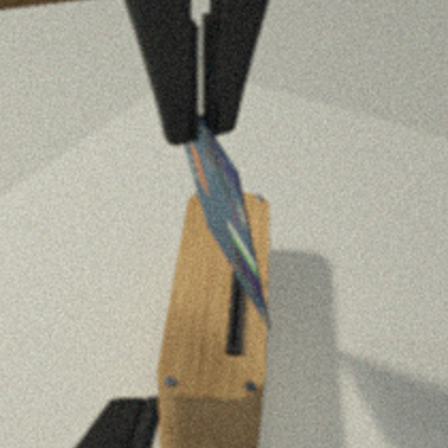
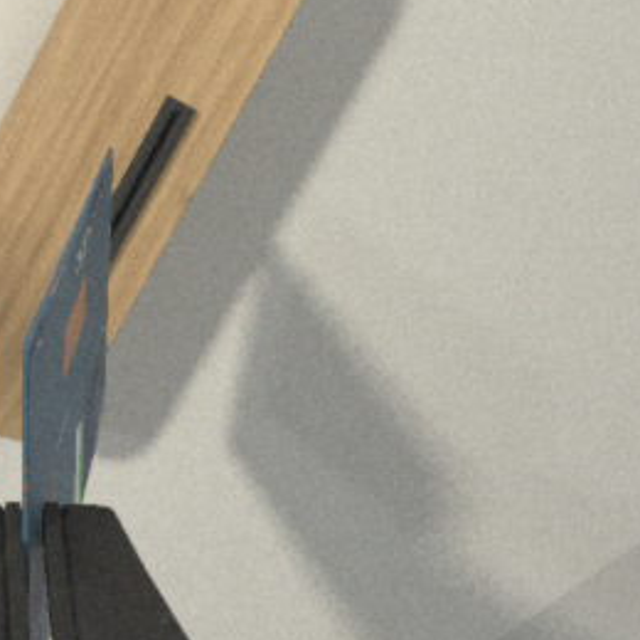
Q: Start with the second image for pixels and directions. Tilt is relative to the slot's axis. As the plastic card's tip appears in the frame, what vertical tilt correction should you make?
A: Tip tilted down
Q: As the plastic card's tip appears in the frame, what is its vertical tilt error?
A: Tip tilted up
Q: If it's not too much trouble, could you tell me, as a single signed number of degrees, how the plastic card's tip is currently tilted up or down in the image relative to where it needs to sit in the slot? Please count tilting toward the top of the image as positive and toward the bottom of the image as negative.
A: +11°
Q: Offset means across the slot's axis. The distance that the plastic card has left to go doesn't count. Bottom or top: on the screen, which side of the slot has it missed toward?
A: bottom
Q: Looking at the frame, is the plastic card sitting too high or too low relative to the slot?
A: Too low
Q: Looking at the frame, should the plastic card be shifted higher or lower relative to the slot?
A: Higher
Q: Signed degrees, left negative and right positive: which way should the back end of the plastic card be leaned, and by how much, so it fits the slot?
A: +17°
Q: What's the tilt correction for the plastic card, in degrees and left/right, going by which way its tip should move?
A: 17° left
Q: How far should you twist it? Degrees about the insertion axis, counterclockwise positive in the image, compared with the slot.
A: -28
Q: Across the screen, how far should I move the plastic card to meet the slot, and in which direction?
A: 4.5 mm to the right
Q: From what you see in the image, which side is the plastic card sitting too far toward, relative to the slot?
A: The left
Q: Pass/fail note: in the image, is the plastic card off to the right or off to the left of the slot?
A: Off to the left
